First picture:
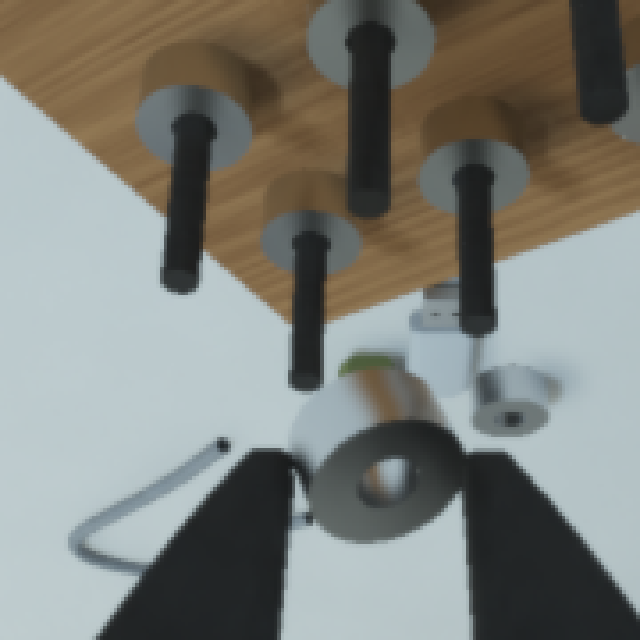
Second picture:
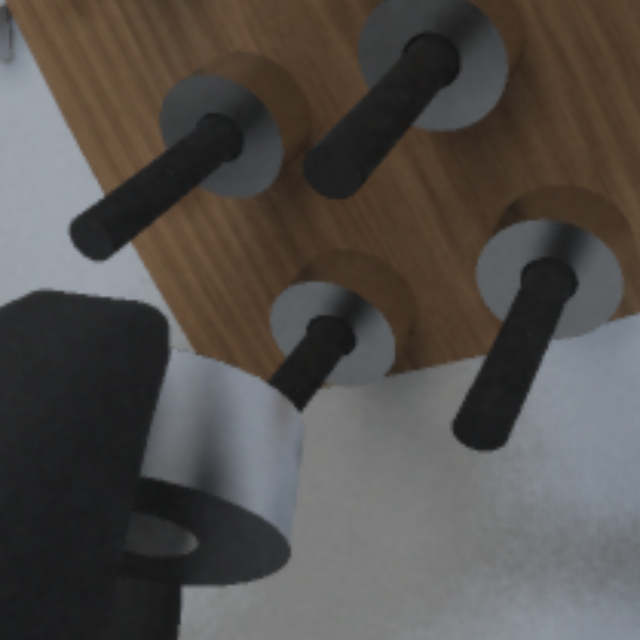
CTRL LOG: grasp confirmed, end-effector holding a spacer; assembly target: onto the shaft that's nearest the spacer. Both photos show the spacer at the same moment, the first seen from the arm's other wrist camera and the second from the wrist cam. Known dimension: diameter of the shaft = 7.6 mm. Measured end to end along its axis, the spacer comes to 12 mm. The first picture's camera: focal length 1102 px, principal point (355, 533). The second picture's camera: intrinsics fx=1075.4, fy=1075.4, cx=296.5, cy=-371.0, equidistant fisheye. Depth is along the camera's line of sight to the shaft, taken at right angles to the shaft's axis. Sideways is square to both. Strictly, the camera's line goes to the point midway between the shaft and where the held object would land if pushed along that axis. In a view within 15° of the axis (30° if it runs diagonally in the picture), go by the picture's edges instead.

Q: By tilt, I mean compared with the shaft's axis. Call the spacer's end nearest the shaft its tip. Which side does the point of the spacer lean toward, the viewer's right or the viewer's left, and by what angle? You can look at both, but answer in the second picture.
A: The viewer's left, 25.7°

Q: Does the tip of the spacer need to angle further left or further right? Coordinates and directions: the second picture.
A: Further right

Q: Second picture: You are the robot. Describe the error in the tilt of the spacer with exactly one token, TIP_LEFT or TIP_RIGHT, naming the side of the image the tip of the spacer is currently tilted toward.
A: TIP_LEFT

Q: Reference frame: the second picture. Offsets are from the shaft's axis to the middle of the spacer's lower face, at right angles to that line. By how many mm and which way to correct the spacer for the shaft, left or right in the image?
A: 4.2 mm left

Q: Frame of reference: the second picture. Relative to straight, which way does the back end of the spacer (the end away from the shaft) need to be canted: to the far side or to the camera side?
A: Camera side

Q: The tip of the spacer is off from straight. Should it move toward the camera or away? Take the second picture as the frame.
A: away
